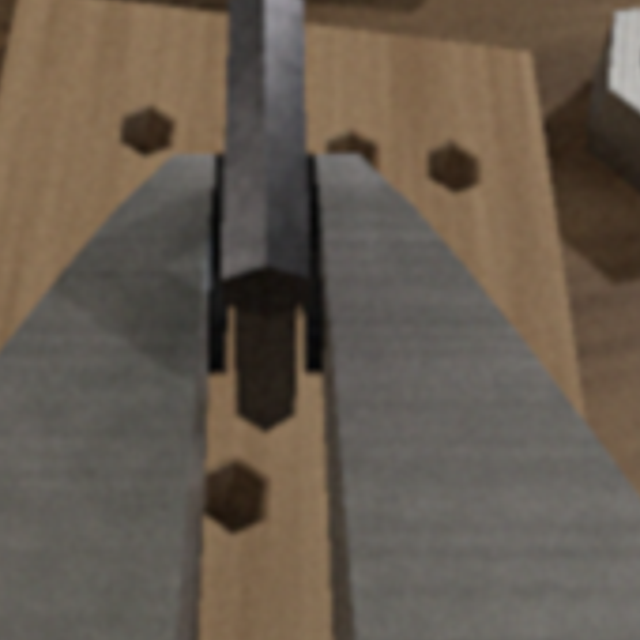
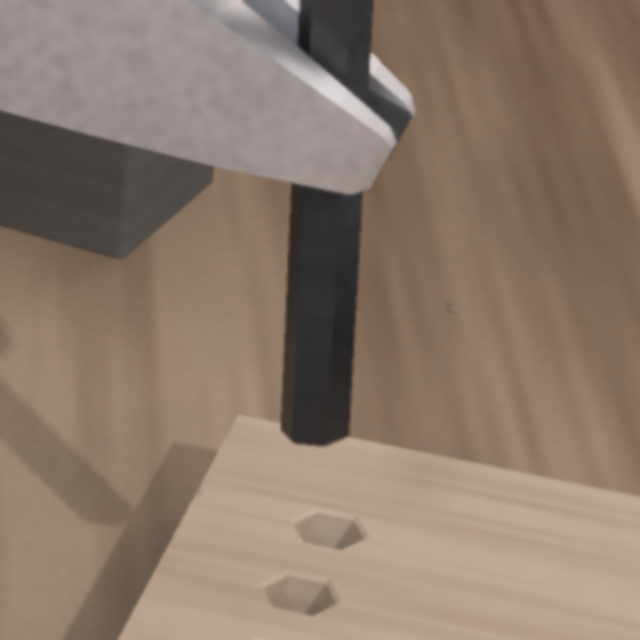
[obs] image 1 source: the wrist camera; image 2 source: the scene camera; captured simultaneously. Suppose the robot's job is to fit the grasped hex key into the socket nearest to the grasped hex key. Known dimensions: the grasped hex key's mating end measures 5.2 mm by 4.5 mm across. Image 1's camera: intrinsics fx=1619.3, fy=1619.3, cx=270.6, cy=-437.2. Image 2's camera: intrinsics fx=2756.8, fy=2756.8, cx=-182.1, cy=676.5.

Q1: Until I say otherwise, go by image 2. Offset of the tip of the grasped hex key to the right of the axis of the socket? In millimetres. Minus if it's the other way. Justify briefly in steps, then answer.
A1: Bottom at (314, 436), socket at (300, 592)
Gap along the axis ≈ 14.2 mm
Pushed straight in, it lands at (291, 593)
Its miss has a component of 8.3 px left
Scale that way ≈ 12.99 px/mm
Offset = 8.3 / 12.99 = 0.6 mm
So: -0.6

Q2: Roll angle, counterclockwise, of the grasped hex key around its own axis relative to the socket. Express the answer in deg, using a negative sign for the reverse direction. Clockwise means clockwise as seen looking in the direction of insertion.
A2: 2

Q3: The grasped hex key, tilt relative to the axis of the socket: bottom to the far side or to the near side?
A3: near side

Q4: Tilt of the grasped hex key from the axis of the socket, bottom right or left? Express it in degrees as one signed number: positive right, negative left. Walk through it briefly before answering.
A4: Bottom at (314, 436)
30 mm back along its center line: (334, 36)
If it were straight, that would be at (368, 59)
The difference has a component of 37.9 px left
At about 14.57 px/mm, that's 37.9 / 14.57 = 2.6 mm
Its upper end leans asin(2.6 / 30) = 5° that way, so its bottom points right
So: 5

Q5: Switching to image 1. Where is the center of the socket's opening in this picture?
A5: (234, 495)

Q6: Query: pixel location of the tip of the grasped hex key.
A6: (265, 399)

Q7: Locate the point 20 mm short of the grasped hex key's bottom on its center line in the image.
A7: (265, 256)

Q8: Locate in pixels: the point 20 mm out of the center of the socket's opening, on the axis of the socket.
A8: (271, 345)

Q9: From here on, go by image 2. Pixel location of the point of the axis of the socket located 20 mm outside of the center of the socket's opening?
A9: (333, 367)

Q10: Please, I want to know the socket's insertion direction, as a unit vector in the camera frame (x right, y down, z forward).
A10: [-0.02, 0.81, 0.58]

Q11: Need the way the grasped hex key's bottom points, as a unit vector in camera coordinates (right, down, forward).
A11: [0.03, 0.90, 0.43]

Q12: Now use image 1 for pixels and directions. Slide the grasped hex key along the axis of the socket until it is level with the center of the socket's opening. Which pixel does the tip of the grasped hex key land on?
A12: (239, 503)

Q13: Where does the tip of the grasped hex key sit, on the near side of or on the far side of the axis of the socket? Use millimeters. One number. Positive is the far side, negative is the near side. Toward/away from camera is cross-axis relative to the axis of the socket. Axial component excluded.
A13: -0.5
